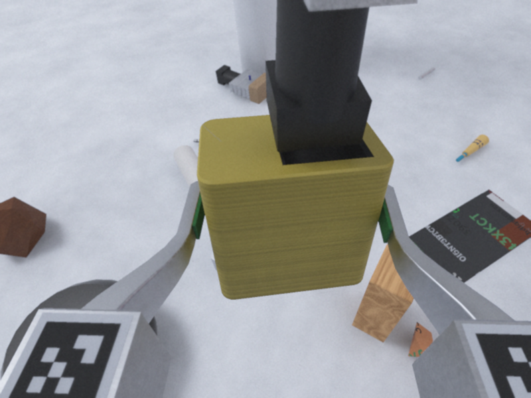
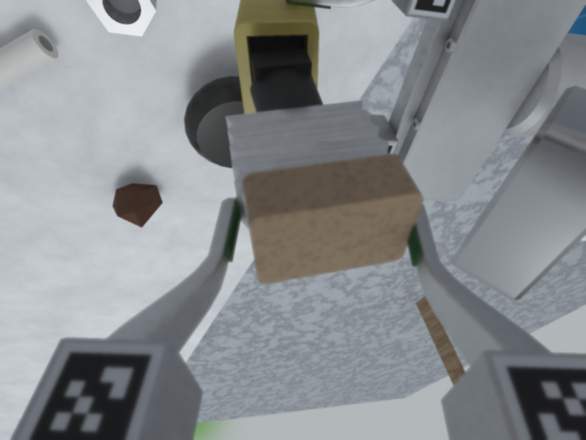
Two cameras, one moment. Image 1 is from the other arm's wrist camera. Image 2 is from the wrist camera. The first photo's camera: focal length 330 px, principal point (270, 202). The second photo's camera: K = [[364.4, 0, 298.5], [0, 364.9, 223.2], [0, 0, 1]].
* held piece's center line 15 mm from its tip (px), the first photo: (316, 61)
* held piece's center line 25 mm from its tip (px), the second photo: (292, 115)
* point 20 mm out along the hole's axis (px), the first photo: (325, 49)
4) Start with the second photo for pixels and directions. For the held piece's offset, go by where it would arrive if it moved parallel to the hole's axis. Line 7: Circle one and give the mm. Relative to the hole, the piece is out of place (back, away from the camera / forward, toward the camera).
Back, away from the camera, 2 mm
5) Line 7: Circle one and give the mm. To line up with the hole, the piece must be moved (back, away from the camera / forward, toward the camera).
Forward, toward the camera, 2 mm
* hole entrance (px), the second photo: (278, 65)
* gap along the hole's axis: 4 mm
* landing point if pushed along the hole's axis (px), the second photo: (278, 71)
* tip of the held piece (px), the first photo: (310, 123)
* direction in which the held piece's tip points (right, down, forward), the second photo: [-0.20, -0.74, 0.65]
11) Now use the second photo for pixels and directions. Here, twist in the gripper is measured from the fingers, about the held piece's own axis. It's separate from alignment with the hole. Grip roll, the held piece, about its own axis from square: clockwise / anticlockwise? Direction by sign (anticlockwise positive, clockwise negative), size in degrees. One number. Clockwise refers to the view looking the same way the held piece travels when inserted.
0
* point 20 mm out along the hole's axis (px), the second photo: (278, 94)
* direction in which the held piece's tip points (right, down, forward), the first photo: [0.02, 0.63, 0.77]
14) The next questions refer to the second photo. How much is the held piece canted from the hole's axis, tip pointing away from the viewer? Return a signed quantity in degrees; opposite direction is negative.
0
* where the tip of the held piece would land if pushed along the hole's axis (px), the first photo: (309, 137)
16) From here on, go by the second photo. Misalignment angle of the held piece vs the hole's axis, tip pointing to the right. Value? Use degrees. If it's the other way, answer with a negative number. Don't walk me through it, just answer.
-9
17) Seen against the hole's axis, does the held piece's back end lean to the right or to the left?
right
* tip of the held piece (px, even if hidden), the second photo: (278, 76)
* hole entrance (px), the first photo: (318, 137)
